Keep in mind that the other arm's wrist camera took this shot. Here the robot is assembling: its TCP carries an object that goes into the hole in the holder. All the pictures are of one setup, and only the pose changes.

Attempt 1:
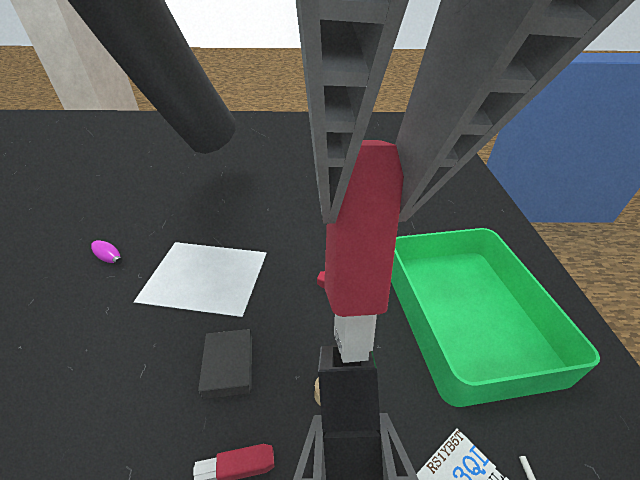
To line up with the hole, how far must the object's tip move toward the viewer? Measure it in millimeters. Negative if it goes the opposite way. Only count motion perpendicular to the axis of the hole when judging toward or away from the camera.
+0.9
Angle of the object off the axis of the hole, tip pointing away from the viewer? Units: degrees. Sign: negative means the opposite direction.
+17
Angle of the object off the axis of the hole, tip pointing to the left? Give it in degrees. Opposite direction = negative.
+7
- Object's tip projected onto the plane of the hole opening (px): (350,354)
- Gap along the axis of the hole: 2.0 mm

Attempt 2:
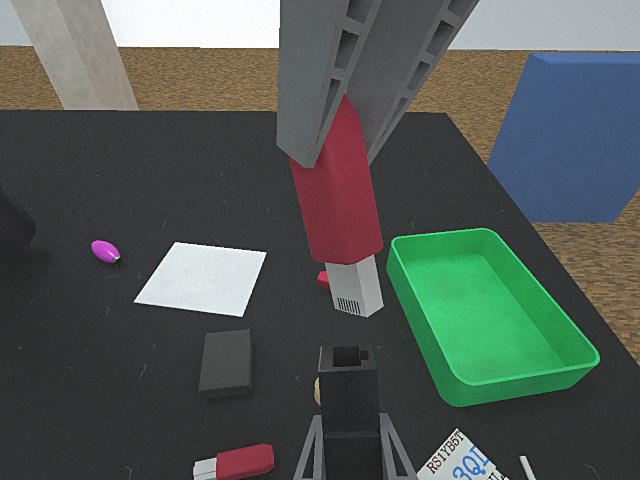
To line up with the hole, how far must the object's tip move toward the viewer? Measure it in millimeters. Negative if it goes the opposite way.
+1.2
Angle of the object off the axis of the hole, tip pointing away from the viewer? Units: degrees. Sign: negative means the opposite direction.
+8
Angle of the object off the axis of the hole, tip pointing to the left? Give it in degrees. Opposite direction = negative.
-8
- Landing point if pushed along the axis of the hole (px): (361,353)
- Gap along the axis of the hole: 12.4 mm

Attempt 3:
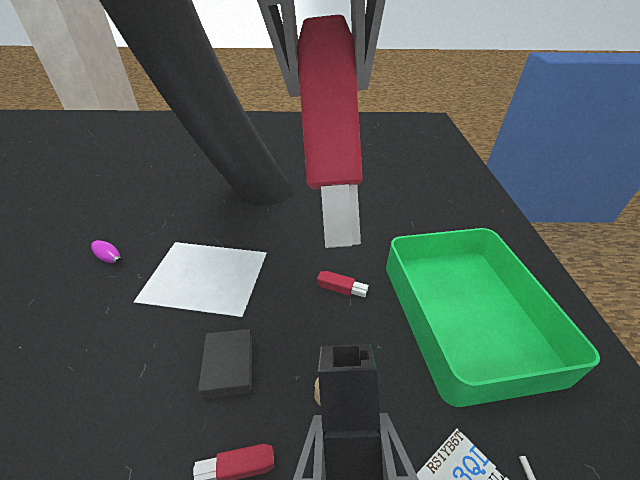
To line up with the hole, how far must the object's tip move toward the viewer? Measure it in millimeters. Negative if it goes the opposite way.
0.0
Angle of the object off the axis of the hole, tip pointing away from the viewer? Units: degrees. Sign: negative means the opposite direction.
0
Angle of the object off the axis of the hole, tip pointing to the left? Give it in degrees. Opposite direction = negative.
0
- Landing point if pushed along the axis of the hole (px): (346,355)
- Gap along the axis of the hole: 29.9 mm

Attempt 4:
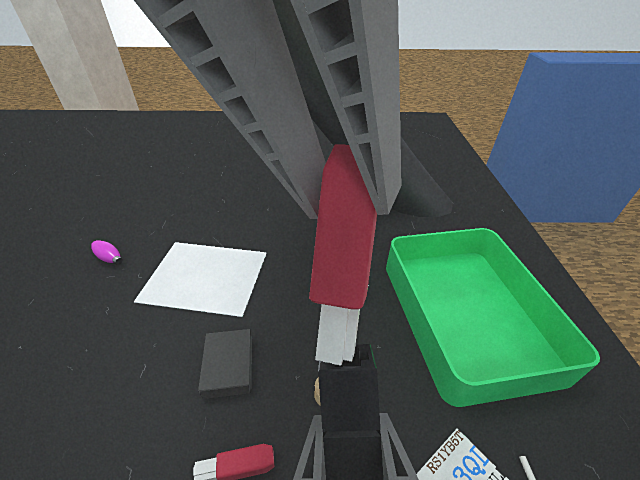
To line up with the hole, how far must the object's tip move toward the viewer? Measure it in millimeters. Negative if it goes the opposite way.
-0.8
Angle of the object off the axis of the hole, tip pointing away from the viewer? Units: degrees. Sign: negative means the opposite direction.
+1
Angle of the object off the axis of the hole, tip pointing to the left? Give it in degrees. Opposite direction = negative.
+10
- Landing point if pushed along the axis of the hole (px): (332,357)
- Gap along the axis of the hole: 1.1 mm

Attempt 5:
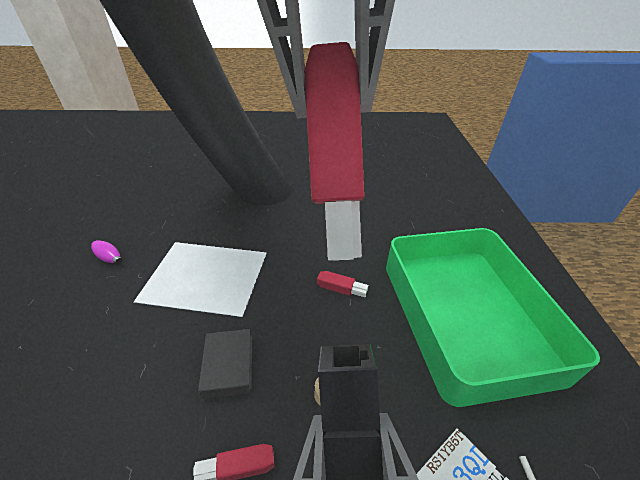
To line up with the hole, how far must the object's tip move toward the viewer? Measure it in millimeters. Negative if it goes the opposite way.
+3.4
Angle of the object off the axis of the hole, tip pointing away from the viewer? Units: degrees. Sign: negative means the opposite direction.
-1
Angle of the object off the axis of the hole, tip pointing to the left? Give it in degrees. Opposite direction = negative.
+1
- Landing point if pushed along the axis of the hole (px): (346,350)
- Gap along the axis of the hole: 26.0 mm

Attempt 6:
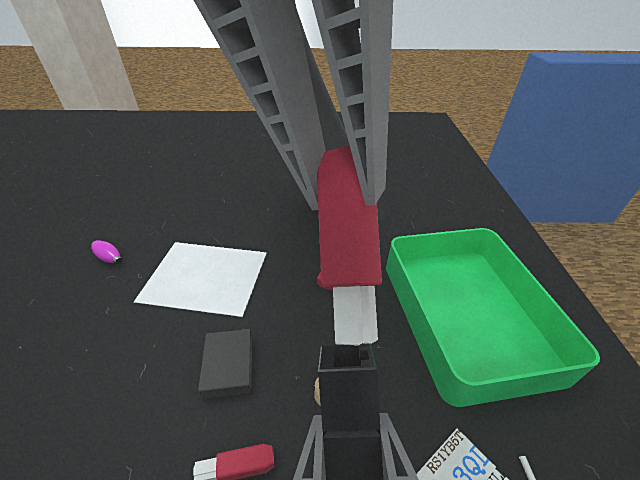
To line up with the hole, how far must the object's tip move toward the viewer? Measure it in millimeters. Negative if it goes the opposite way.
+2.0
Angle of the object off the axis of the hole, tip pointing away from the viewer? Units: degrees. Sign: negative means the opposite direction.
-13
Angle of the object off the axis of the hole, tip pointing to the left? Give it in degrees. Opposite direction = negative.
+1
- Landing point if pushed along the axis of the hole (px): (356,352)
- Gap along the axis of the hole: 3.0 mm

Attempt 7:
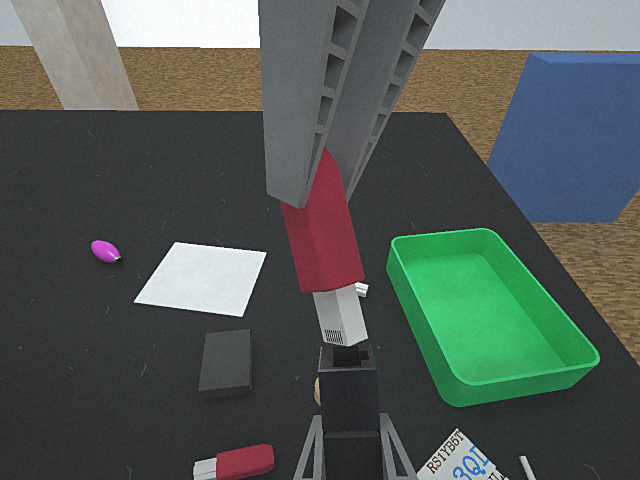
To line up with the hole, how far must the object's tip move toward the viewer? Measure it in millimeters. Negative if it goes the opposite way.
+2.0
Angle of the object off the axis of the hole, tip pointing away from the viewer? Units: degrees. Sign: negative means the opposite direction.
-7
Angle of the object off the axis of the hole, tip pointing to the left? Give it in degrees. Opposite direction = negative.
-9
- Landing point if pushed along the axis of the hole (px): (346,352)
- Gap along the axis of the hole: 3.4 mm
